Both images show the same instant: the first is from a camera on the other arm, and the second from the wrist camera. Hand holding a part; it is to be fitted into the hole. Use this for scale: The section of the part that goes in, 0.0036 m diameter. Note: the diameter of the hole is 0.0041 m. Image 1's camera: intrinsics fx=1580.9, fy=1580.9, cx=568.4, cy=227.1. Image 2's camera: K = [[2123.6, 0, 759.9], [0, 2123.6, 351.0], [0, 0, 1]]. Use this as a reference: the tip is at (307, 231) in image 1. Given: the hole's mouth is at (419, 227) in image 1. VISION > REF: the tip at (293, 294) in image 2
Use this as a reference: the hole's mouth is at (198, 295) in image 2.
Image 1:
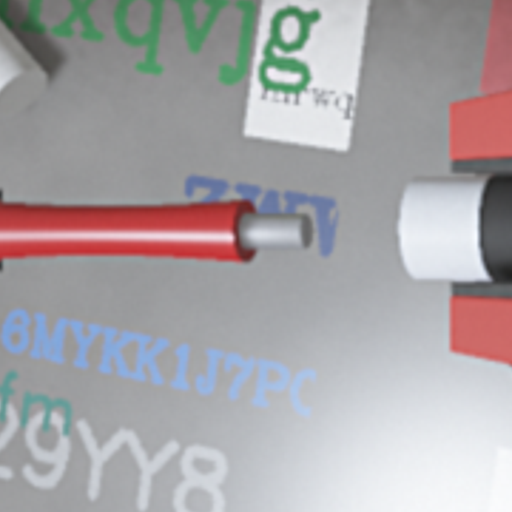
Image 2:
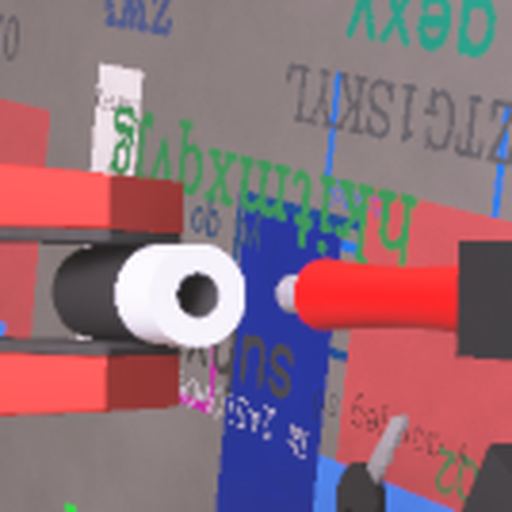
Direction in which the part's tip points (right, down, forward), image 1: [0.97, 0.00, -0.24]
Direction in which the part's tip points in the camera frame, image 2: [-0.62, -0.04, 0.78]
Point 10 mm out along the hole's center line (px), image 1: (323, 227)
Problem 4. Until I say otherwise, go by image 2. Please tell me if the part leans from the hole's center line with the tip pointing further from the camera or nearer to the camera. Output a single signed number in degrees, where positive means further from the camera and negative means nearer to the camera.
+1.6
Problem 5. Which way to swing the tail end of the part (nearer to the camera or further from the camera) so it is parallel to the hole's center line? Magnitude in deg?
1.6° further
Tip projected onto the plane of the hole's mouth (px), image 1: (430, 231)
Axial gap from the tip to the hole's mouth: 13 mm
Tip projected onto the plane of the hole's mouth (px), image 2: (229, 292)
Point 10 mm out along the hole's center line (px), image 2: (245, 296)
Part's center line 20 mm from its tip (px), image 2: (399, 297)
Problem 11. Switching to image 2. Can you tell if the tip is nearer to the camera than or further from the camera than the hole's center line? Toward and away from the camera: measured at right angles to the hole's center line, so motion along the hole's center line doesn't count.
Further
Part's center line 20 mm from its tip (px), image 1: (127, 230)
